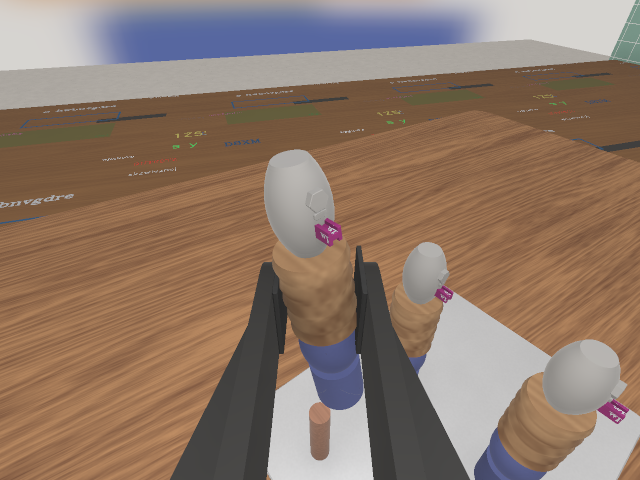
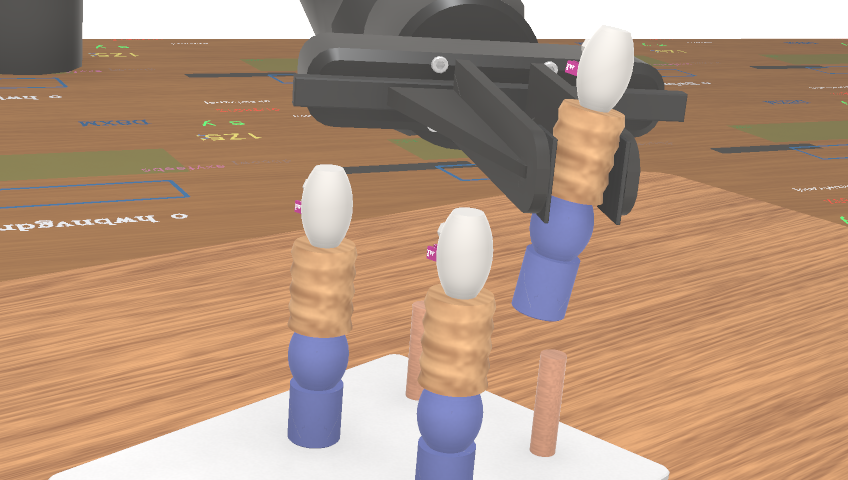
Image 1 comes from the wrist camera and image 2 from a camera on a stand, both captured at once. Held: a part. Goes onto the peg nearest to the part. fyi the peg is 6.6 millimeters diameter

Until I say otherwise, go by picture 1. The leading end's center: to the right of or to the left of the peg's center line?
right
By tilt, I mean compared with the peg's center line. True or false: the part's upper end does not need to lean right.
false
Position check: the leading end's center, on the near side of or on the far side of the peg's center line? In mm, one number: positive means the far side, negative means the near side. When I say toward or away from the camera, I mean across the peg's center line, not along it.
1.6
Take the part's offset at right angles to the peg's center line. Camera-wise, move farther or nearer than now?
Nearer
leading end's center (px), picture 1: (340, 387)
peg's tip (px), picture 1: (319, 412)
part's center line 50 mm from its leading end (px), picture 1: (310, 253)
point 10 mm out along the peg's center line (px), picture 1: (319, 395)
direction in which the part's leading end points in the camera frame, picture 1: [0.15, 0.79, 0.60]
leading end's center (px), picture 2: (537, 310)
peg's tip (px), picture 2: (553, 354)
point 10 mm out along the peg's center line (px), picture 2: (558, 317)
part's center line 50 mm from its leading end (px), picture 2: (592, 115)
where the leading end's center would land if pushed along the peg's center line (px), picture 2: (532, 356)
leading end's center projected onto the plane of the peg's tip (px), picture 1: (338, 408)
